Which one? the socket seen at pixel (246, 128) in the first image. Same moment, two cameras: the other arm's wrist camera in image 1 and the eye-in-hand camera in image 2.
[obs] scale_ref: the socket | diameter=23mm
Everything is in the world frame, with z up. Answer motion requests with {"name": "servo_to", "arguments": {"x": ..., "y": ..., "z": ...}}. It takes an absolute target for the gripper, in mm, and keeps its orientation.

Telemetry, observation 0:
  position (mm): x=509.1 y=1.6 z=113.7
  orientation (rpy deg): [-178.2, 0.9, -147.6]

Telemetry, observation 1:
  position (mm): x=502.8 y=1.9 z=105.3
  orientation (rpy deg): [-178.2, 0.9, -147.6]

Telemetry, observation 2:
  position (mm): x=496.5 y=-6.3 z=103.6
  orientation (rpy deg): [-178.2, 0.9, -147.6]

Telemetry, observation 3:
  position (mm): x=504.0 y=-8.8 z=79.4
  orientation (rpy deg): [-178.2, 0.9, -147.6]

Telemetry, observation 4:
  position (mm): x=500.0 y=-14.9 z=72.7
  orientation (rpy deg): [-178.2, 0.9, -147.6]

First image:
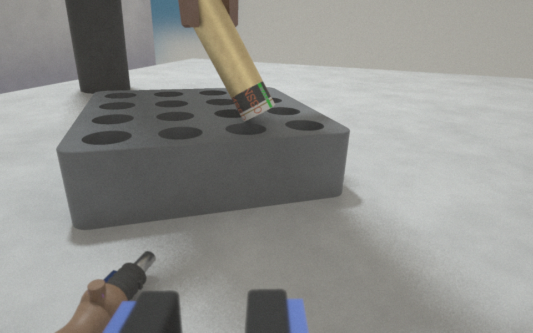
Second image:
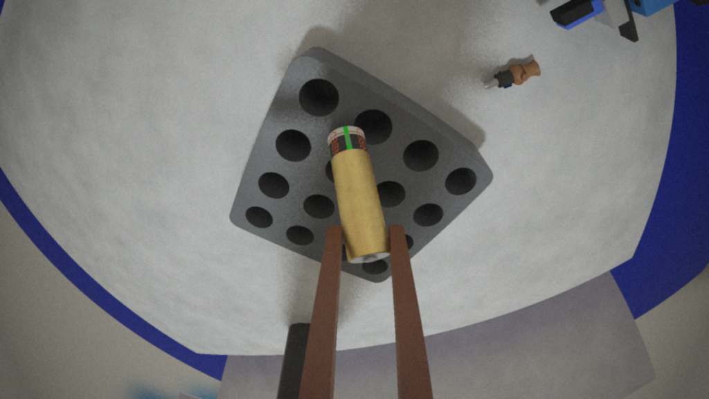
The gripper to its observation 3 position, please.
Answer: {"name": "servo_to", "arguments": {"x": 504.0, "y": -8.8, "z": 79.4}}
